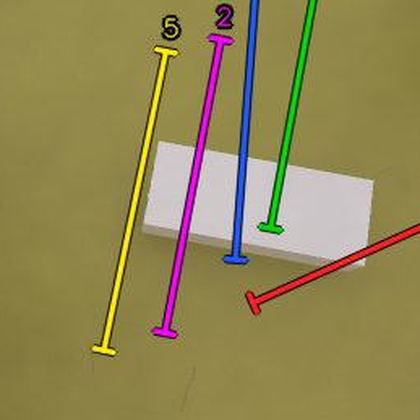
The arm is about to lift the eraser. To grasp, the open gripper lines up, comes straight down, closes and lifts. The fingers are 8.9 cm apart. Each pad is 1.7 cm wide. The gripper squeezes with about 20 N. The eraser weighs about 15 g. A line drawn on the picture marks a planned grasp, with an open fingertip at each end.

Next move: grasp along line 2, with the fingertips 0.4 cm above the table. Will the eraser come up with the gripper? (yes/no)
yes
